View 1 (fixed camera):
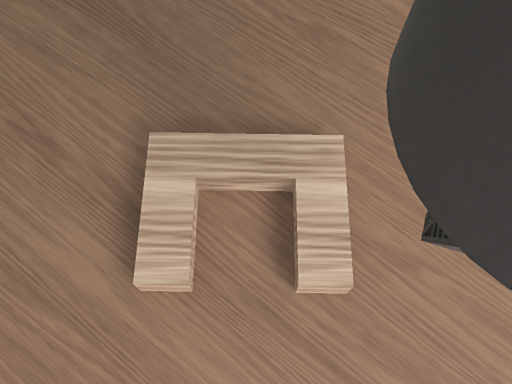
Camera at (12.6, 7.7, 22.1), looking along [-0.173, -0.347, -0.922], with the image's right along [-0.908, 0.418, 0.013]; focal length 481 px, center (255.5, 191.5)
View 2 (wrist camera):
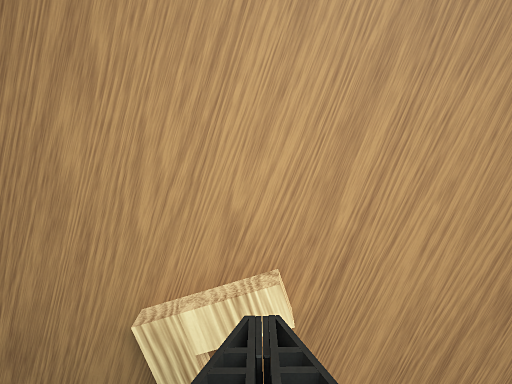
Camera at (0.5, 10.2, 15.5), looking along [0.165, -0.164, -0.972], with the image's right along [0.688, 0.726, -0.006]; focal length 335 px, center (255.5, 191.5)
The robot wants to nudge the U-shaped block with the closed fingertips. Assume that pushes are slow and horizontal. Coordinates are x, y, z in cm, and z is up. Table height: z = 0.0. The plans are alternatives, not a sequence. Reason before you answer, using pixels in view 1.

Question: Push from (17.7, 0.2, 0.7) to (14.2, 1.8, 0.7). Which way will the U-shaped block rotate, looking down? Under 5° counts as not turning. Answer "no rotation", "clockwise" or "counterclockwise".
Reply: Center of mass: (245, 198)
Path: (77, 279) to (162, 280)
Looking along the push, its line passes 4.0 cm right of the center of mass.
Pushing on the right turns it counterclockwise.
Answer: counterclockwise

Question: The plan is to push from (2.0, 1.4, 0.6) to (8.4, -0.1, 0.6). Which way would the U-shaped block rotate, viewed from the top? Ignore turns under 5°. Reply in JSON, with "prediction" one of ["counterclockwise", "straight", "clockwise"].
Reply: Center of mass: (245, 198)
Path: (393, 172) to (261, 195)
Looking along the push, its line passes 0.1 cm right of the center of mass.
That leaves almost no lever to turn it.
Answer: {"prediction": "straight"}
